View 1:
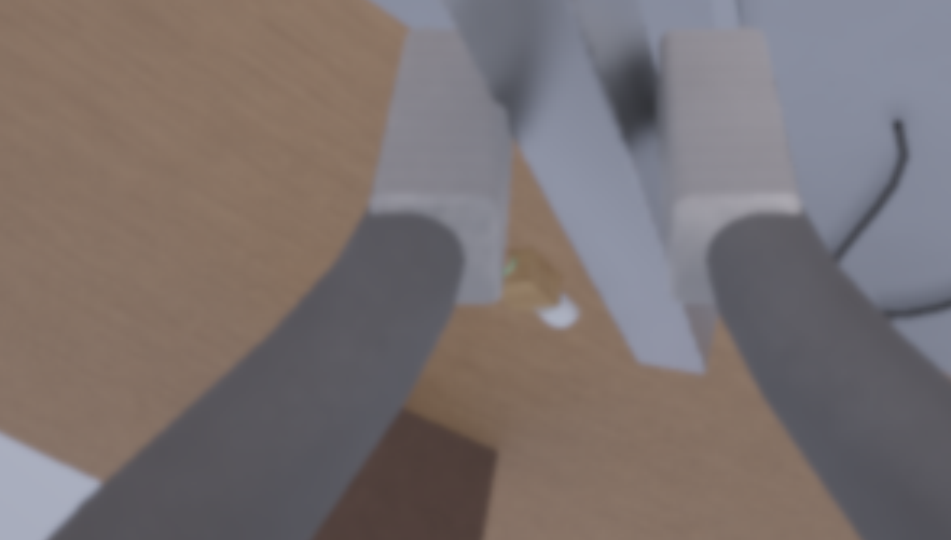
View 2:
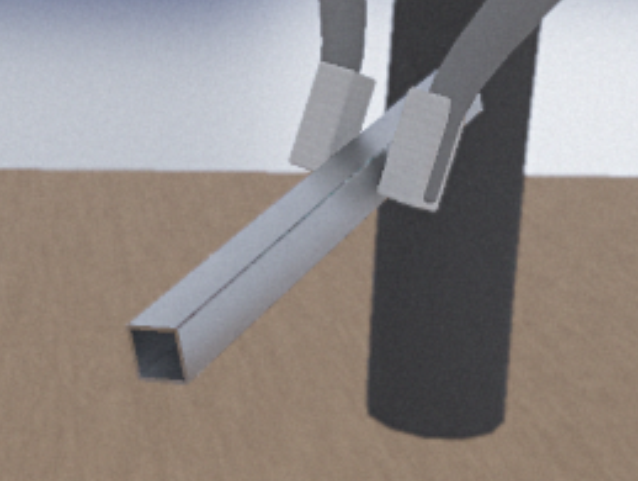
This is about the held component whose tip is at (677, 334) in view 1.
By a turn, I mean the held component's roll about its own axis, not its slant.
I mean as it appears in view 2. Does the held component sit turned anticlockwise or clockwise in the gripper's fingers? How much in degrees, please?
14° anticlockwise
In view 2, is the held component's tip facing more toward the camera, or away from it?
toward
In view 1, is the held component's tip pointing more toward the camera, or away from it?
away
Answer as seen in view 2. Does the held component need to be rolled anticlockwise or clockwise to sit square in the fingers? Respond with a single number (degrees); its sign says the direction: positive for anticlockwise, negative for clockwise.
-14
